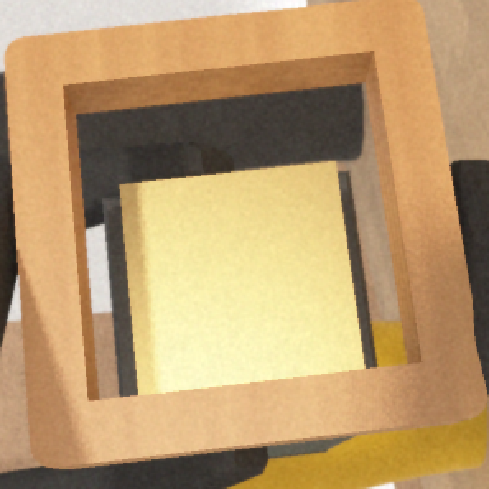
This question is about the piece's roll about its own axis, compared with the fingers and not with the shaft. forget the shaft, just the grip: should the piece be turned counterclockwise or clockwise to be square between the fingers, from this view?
clockwise
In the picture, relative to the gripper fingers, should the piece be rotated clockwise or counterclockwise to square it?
It should be rotated clockwise.
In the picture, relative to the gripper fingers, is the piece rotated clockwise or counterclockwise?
It's rotated counterclockwise.
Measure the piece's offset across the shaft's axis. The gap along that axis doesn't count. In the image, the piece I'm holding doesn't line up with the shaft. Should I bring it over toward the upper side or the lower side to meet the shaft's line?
lower
